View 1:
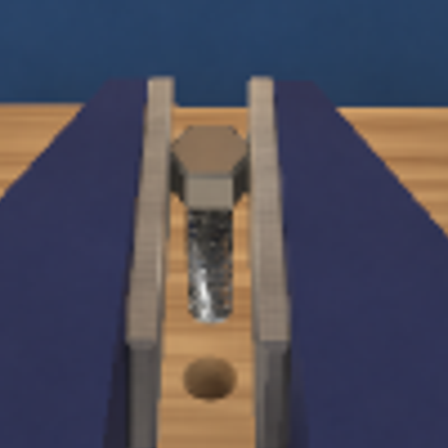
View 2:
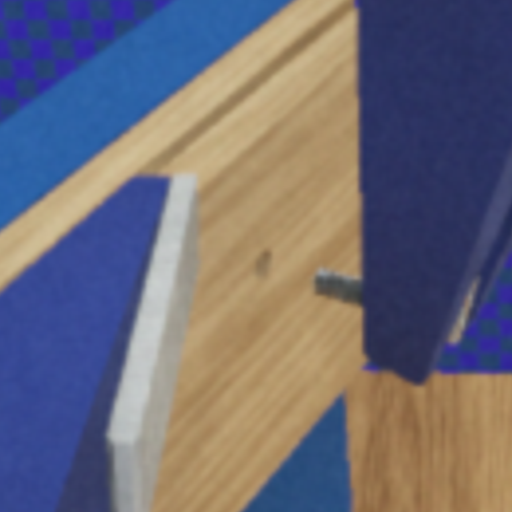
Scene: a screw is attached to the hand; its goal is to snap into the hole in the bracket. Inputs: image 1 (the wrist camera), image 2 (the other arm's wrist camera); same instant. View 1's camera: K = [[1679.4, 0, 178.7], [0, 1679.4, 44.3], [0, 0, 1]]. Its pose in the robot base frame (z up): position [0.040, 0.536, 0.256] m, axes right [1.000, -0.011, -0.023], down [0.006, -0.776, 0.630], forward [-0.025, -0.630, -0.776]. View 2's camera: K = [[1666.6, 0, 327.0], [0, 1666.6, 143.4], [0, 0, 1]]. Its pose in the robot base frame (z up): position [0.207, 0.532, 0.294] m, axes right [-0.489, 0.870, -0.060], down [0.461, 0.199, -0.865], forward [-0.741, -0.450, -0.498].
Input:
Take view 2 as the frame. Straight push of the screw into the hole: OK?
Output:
Yes. It's lined up and straight, so slide it straight in.
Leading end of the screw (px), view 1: x=210, y=308
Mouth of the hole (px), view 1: x=209, y=378
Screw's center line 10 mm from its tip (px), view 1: x=210, y=226
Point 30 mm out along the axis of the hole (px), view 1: x=210, y=129
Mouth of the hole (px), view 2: x=263, y=265
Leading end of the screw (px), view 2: x=318, y=281
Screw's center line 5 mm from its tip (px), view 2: x=349, y=289
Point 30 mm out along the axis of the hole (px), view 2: x=449, y=316
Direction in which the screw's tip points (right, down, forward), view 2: [-0.87, -0.20, 0.45]
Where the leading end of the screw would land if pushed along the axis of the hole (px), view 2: x=263, y=266
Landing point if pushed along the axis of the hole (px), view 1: x=210, y=378
